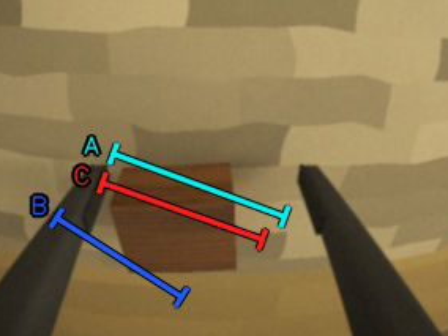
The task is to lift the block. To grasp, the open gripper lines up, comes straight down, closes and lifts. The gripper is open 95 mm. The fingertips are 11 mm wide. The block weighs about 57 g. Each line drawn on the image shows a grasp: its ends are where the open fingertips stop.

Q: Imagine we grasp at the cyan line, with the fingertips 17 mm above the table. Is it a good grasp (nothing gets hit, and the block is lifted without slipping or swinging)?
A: No.
